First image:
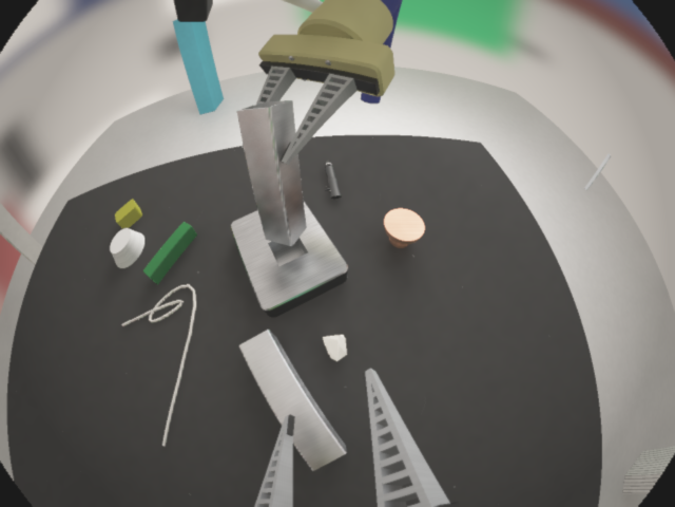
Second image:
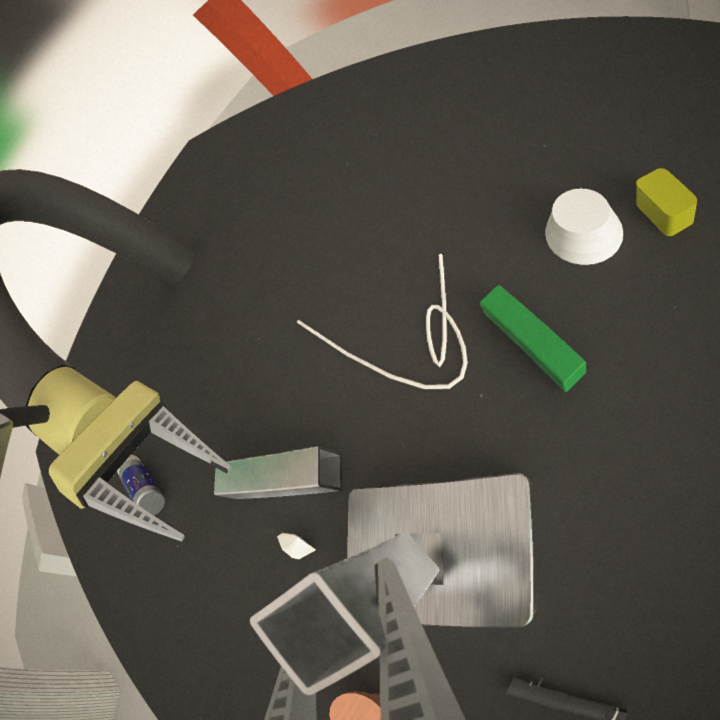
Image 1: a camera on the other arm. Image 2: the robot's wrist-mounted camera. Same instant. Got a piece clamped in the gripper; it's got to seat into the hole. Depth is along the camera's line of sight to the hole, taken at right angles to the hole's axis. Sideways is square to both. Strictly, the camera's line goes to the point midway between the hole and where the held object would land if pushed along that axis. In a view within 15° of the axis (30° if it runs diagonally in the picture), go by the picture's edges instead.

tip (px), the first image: (286, 232)
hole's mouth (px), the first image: (287, 247)
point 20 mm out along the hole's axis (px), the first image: (283, 235)
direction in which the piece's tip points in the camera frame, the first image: [0.03, 0.72, 0.69]
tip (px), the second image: (402, 566)
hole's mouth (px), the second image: (418, 559)
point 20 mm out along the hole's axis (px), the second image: (404, 561)
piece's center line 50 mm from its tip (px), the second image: (377, 587)
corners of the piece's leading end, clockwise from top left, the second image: (366, 562), (405, 530), (441, 570), (399, 601)
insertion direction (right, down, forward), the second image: [0.52, 0.37, 0.77]
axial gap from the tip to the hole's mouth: 22.4 mm
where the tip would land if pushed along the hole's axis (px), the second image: (418, 563)
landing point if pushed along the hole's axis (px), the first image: (290, 246)
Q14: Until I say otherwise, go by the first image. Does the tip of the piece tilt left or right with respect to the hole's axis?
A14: left
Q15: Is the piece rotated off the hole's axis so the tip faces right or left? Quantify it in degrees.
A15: left, 4°
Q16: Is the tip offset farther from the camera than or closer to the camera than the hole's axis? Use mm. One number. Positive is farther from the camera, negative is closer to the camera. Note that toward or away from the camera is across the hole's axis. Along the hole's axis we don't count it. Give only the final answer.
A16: +0.6
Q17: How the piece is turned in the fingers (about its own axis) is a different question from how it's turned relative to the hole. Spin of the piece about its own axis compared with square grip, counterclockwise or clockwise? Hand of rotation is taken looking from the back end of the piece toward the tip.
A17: counterclockwise
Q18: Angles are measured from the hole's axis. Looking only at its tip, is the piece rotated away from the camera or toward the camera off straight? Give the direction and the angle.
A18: Toward the camera, 14°
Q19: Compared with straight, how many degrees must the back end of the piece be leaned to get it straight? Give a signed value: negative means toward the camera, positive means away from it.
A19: -14°
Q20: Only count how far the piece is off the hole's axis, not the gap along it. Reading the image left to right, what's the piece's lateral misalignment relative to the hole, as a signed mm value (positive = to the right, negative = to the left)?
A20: +2.7 mm
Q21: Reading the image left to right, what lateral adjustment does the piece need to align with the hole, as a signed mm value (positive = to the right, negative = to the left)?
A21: -2.7 mm
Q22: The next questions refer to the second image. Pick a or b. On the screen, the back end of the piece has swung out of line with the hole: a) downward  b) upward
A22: a
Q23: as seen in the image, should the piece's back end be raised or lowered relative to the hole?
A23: it should be raised.
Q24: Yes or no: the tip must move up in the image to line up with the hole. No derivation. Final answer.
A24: yes
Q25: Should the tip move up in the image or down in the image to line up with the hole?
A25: up
